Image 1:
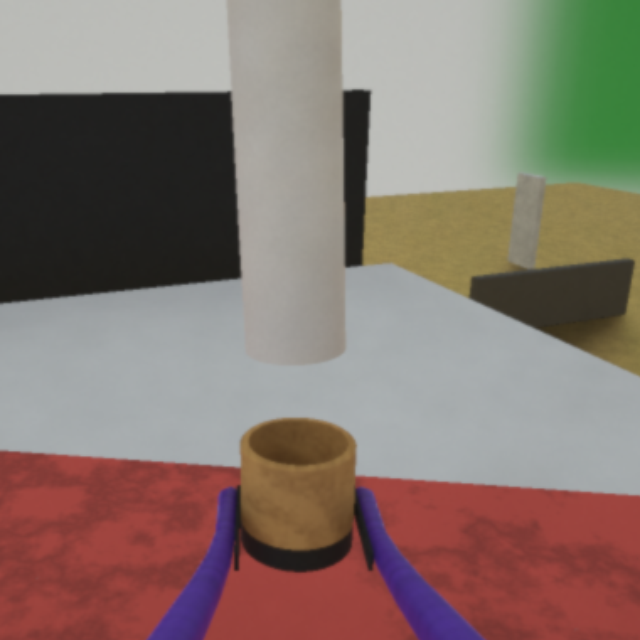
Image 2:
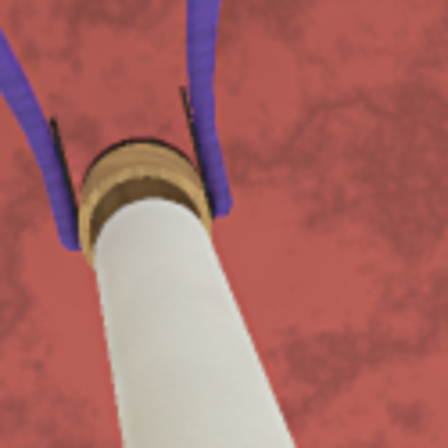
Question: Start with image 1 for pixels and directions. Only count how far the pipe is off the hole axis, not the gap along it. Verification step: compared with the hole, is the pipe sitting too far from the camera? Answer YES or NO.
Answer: NO

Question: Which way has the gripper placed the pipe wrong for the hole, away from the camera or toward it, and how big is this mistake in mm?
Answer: Toward the camera, 2.3 mm.

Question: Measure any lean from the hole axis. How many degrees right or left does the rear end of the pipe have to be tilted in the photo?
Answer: 3° right.

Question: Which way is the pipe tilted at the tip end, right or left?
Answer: Right

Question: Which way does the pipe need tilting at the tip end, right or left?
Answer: Left

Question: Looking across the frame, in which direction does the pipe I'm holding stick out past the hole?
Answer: To the left.

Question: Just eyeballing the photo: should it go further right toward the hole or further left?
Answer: It should go further right.

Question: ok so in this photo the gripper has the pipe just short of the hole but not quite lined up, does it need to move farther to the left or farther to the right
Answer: farther to the right
